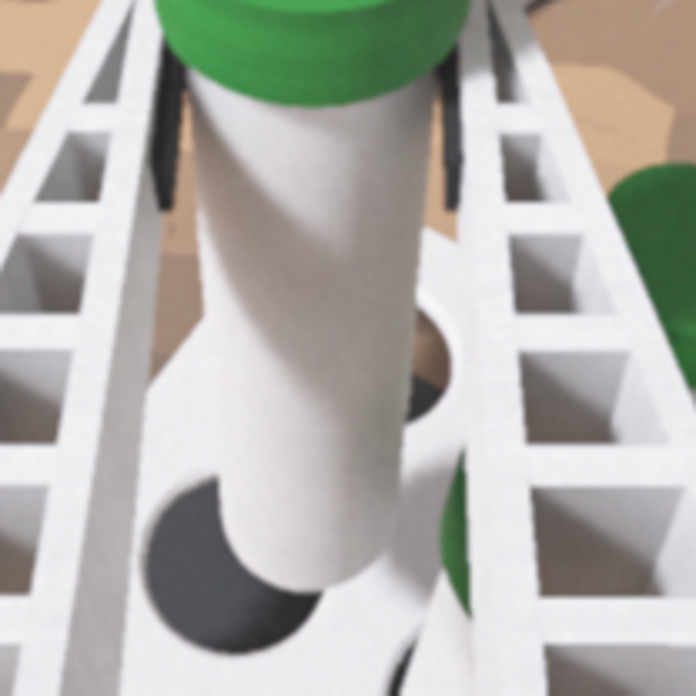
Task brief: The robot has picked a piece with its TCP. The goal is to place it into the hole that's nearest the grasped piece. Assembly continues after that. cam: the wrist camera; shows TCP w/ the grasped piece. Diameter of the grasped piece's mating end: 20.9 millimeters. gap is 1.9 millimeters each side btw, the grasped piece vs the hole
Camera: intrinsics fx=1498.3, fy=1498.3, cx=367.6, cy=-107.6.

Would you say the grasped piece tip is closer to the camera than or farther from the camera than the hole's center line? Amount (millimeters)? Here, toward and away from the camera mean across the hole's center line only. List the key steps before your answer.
Leading end at [310, 505], hole at [238, 555]
Gap along the axis ≈ 24.8 mm
Pushed straight in, it lands at [293, 595]
Its miss has a component of 30.8 px closer to the camera
Scale that way ≈ 7.64 px/mm
Offset = 30.8 / 7.64 = 4.0 mm
So: 4.0 mm closer

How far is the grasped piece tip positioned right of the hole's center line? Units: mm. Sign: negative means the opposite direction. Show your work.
Leading end at [310, 505], hole at [238, 555]
Gap along the axis ≈ 24.8 mm
Pushed straight in, it lands at [293, 595]
Its miss has a component of 60.2 px right
Scale that way ≈ 7.6 px/mm
Offset = 60.2 / 7.6 = 7.9 mm
So: 7.9

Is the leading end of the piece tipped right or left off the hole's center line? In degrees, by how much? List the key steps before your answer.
Leading end at [310, 505]
50 mm back along its center line: [311, 271]
If it were straight, that would be at [358, 262]
The difference has a component of 44.3 px left
At about 10.28 px/mm, that's 44.3 / 10.28 = 4.3 mm
Its tail end leans asin(4.3 / 50) = 5° that way, so its leading end points right
So: 5° right

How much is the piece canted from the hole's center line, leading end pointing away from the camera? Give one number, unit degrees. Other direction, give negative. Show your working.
If it were straight, the piece would be seen about 27° from end-on
It's seen about 25° from end-on
Its tail end leans 27 - 25 = 2° closer to the camera, so its leading end points farther from the camera
So: 2
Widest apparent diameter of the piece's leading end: 158 px
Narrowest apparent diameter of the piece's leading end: 153 px
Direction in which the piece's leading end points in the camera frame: [-0.03, 0.73, 0.68]
